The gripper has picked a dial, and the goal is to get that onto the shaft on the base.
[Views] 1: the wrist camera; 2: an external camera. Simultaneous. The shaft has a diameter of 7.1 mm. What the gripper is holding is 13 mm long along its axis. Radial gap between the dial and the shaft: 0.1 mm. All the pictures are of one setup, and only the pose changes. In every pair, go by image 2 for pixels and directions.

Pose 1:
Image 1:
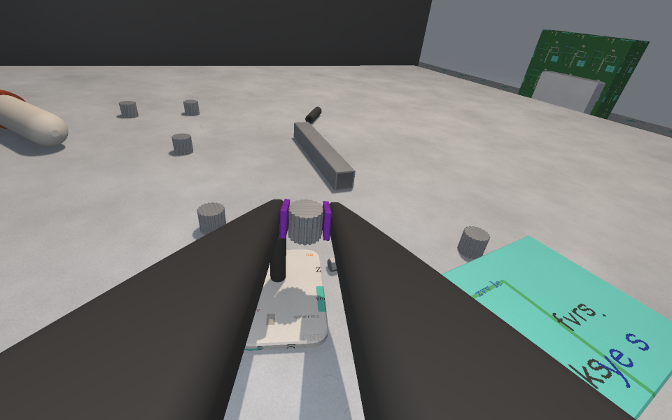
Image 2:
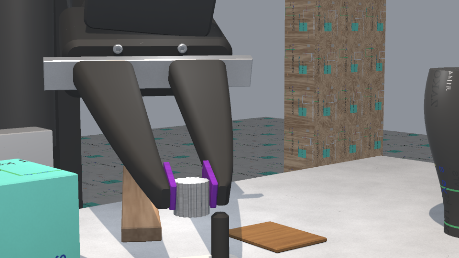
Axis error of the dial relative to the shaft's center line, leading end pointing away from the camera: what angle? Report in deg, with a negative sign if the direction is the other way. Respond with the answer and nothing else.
-0.1
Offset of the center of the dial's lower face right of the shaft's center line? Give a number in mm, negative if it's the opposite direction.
-11.2
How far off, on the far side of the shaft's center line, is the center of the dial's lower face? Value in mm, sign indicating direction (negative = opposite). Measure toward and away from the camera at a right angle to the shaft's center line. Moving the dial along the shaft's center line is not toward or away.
-1.6
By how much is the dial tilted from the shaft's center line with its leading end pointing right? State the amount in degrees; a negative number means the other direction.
0.1
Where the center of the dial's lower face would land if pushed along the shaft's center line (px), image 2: (191, 213)

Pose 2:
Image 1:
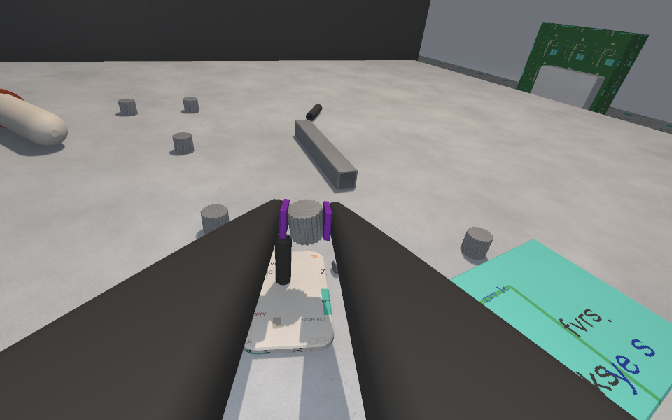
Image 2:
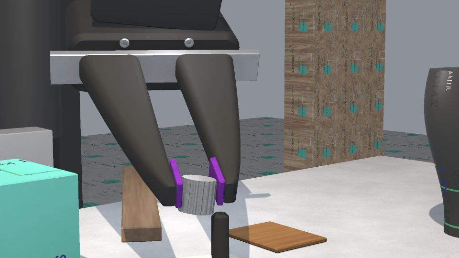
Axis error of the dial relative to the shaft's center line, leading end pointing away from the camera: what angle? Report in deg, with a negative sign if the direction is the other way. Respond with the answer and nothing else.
-1.6
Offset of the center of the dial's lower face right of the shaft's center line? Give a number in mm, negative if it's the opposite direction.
-9.6
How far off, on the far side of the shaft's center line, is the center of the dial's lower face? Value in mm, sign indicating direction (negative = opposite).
-2.3
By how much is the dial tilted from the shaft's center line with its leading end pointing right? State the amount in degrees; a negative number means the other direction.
-7.0
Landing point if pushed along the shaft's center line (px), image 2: (195, 214)

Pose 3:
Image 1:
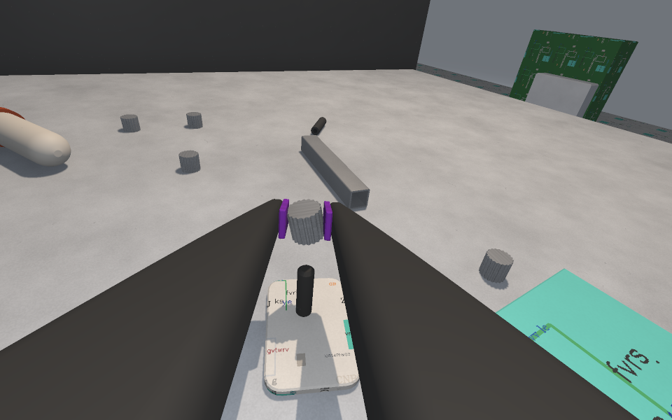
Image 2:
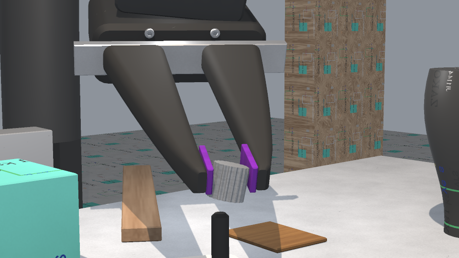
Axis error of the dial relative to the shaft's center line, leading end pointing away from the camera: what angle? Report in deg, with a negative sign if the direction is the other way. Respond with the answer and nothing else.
-2.8
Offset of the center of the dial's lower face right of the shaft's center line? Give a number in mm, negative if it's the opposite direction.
2.0
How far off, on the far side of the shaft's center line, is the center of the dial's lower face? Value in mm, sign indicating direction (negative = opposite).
-11.5
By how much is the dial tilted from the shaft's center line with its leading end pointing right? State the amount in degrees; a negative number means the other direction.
-11.2
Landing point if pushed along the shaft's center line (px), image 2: (225, 219)

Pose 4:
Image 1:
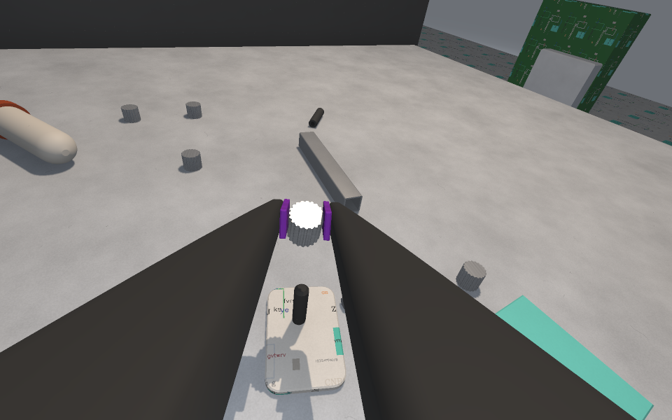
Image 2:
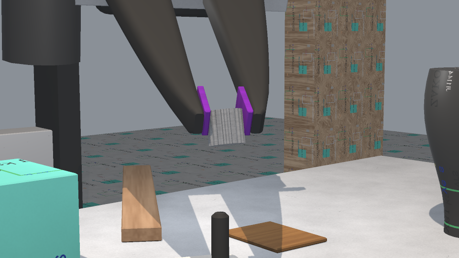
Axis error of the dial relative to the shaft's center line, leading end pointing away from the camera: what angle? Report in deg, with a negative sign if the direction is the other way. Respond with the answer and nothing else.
-11.2
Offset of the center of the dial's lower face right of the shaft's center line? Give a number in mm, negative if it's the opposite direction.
2.8
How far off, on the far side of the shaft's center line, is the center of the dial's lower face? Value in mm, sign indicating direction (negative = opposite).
-7.0
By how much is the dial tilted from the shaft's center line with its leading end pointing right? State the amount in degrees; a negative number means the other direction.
5.4
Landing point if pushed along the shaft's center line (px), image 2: (227, 216)

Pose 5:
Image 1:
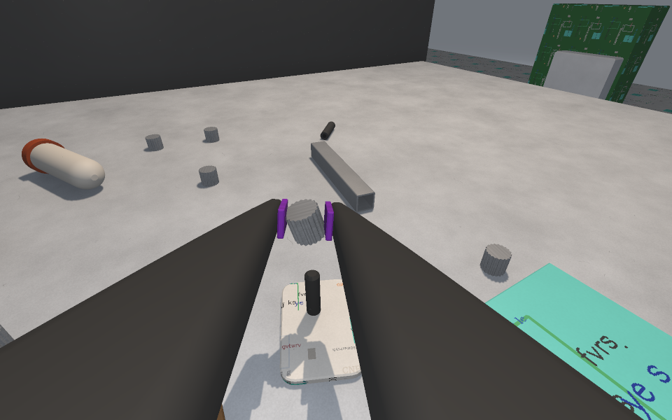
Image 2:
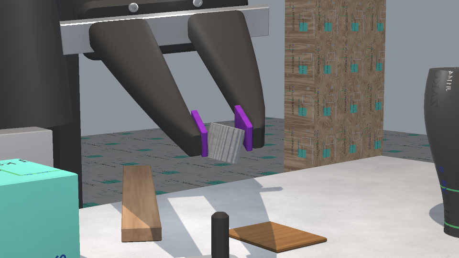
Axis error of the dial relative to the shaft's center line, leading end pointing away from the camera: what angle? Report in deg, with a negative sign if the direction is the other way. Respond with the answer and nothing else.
-5.6
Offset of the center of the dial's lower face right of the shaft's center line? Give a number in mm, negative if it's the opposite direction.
0.2
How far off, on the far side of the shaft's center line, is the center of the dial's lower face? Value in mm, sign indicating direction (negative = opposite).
-1.4
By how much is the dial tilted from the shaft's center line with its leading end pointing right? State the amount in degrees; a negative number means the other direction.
-13.8
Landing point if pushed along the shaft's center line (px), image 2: (220, 213)
